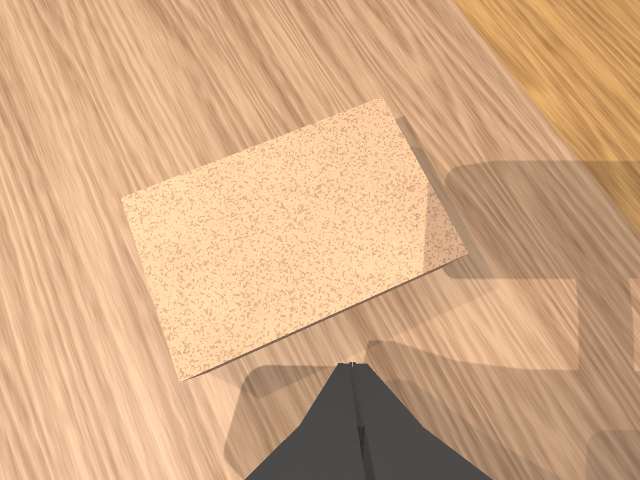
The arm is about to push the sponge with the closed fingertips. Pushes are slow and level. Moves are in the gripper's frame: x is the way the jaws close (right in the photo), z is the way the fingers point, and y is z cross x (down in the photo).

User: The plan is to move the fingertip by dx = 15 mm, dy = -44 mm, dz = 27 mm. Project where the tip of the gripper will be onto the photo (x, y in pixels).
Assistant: (393, 220)

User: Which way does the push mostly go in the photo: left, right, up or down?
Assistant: up

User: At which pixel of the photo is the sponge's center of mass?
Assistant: (294, 235)

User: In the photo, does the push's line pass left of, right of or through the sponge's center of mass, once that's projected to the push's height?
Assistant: Right of it

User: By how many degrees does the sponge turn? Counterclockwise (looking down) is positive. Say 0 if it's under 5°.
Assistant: 25

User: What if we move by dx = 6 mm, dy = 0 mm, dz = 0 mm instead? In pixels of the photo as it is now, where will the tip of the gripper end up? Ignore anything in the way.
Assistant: (372, 378)
